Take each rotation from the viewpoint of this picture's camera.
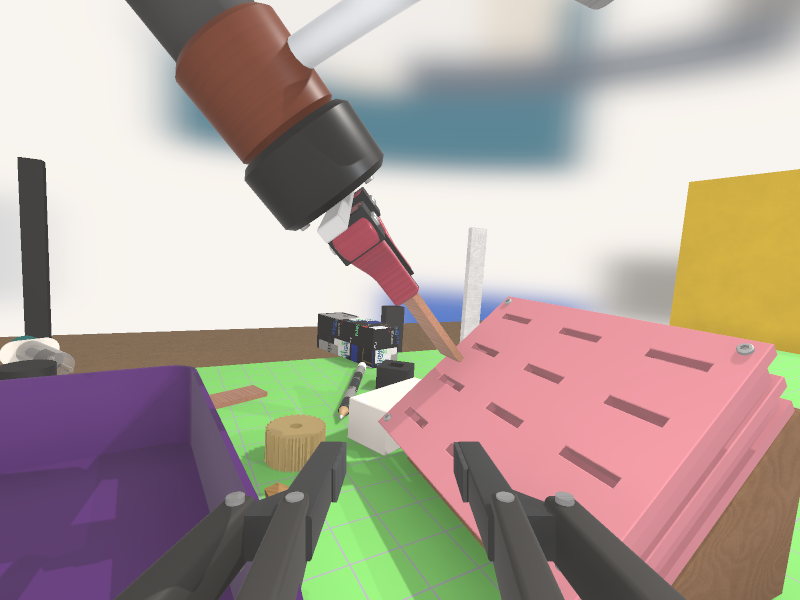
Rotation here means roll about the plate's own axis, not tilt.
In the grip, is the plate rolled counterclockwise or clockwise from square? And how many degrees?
23° counterclockwise
